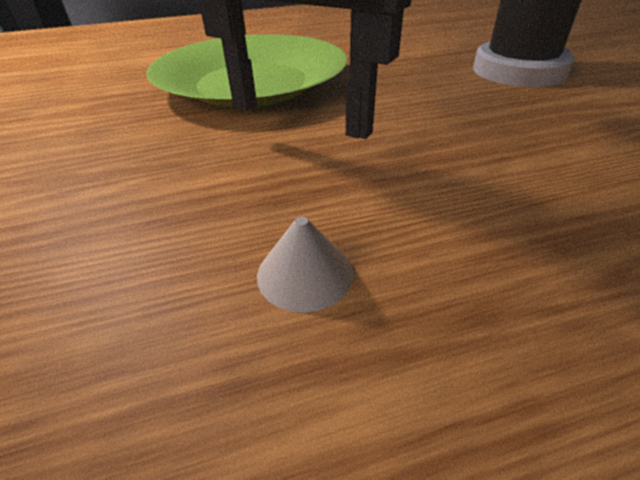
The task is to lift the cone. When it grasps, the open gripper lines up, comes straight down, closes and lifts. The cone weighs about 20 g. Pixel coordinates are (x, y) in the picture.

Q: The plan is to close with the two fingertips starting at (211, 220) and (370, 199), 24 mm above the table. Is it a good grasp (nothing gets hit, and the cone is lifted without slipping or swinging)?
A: No.
